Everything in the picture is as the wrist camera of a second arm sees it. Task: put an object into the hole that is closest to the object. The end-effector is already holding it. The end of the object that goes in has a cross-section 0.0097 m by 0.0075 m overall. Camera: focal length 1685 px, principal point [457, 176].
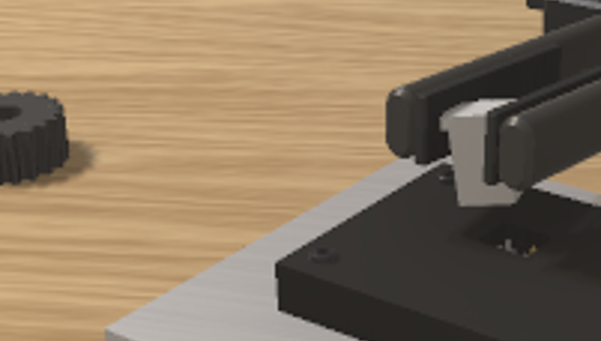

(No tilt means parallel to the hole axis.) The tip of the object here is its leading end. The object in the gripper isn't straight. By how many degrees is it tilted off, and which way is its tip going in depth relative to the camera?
7°, tip toward the camera

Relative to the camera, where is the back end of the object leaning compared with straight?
Away from the camera

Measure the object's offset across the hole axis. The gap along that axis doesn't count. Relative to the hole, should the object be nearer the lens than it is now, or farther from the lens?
Nearer

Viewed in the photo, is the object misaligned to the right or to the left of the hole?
Left

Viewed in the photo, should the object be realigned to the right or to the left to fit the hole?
Right

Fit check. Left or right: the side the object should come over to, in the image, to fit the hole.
Right

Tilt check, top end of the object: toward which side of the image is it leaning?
Left

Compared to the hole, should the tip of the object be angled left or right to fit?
Left.

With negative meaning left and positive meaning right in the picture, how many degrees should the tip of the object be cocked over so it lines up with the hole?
-7°

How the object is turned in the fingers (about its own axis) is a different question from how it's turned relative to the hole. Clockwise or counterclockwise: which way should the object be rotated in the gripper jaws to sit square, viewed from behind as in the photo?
Clockwise

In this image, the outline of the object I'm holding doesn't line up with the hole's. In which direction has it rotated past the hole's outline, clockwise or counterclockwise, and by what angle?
Counterclockwise, 23°.
